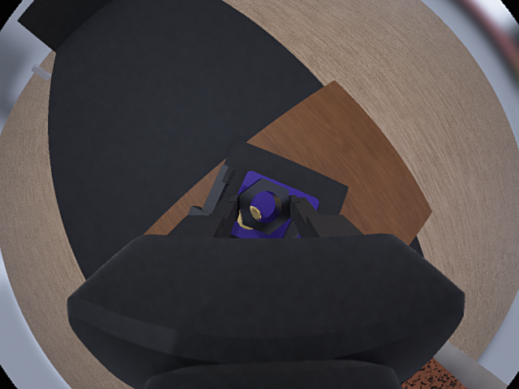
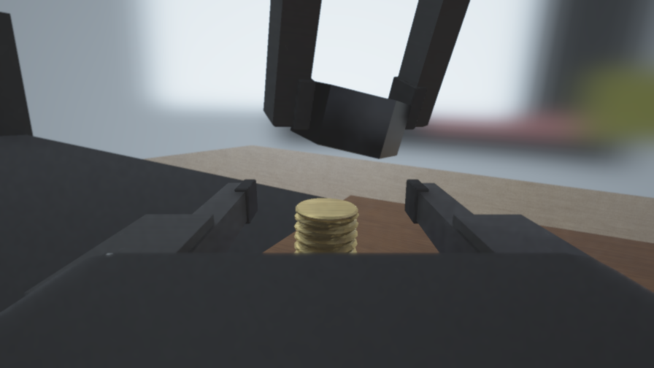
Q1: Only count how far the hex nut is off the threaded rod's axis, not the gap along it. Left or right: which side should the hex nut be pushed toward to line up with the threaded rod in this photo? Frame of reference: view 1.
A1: left
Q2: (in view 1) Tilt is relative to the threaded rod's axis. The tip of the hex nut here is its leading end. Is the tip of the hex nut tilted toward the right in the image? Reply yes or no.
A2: no
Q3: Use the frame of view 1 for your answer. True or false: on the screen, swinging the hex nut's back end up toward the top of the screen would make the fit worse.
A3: False
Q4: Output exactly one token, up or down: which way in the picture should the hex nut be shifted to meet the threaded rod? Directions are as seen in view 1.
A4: down
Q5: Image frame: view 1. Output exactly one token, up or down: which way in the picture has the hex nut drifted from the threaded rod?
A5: up
